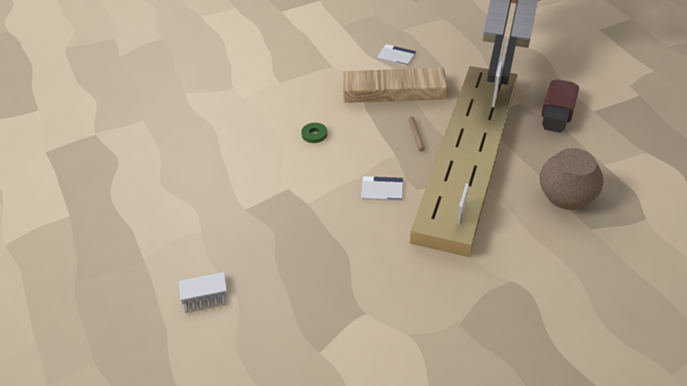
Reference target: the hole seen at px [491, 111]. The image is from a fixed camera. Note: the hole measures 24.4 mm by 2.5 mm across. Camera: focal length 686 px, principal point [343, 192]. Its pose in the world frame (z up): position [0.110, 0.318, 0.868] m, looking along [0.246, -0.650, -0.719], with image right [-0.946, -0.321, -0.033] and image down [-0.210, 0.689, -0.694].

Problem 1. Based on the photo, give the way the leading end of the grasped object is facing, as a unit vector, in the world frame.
[0.00, 0.01, -1.00]

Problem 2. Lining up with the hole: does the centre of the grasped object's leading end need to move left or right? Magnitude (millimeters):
0.8 mm left

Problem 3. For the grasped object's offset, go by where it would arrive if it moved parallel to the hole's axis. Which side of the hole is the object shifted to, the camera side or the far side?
The far side, 15.7 mm.

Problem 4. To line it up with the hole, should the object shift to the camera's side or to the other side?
the camera's side

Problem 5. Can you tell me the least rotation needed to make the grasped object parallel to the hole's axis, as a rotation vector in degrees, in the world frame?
[-1, 0, 0]

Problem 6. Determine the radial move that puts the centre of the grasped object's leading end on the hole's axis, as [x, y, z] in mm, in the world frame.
[-0.5, 15.7, 0.0]

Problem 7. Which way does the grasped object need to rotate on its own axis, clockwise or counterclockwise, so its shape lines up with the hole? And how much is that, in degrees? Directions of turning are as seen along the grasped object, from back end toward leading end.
2.8° clockwise
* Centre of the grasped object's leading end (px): [494, 98]
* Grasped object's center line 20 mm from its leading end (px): [497, 79]
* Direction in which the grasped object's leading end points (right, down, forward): [0.03, 0.70, 0.71]
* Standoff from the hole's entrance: 1.6 mm
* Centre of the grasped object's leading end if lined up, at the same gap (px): [492, 109]
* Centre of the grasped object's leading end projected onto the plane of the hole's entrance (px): [494, 100]
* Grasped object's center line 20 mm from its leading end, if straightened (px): [497, 80]
